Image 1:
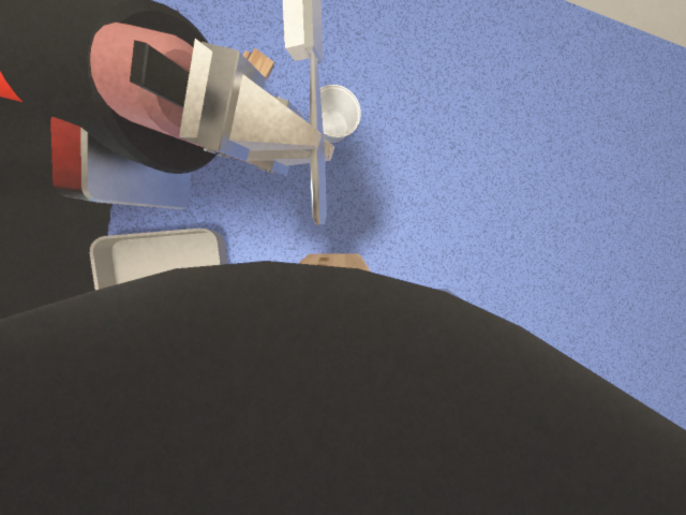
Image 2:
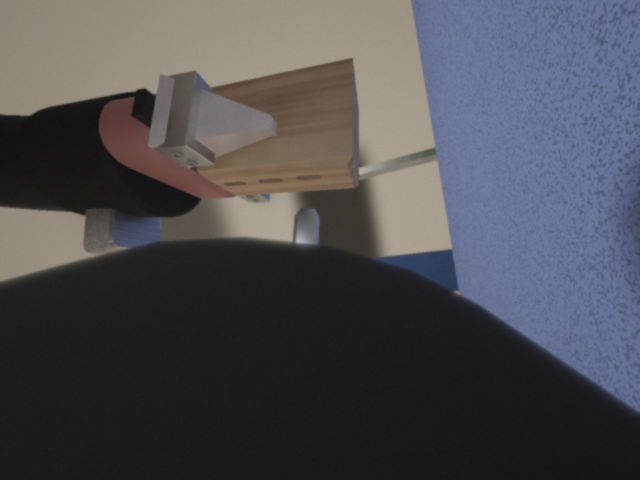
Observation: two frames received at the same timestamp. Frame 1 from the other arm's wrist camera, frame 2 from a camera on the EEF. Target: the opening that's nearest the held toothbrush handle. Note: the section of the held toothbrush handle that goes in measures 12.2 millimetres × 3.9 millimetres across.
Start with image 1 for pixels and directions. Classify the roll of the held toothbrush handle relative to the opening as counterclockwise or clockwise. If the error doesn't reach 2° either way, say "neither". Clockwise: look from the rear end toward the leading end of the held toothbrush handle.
clockwise
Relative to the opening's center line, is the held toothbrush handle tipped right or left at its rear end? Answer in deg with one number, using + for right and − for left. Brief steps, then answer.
Leading end at (319, 224)
50 mm back along its center line: (315, 109)
If it were straight, that would be at (318, 109)
The difference has a component of 2.5 px left
At about 2.29 px/mm, that's 2.5 / 2.29 = 1.1 mm
Its rear end leans asin(1.1 / 50) = 1° that way, so its leading end points right
=> -1
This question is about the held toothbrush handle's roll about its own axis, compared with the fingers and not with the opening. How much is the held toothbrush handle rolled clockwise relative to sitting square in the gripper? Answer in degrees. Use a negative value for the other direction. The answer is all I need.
0
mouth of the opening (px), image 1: (324, 259)
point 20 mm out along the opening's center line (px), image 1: (323, 216)
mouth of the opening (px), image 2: (309, 177)
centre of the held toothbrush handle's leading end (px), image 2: (307, 208)
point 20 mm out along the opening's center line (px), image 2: (308, 216)
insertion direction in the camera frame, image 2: [0.02, -0.99, 0.14]
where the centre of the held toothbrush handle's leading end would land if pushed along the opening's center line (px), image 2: (308, 176)
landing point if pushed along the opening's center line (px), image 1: (320, 259)
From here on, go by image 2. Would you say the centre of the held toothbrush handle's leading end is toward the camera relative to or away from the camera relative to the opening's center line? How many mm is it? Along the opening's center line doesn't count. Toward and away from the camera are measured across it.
1.7 mm toward
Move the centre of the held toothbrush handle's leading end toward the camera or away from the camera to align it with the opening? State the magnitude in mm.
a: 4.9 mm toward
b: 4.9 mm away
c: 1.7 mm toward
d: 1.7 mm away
d
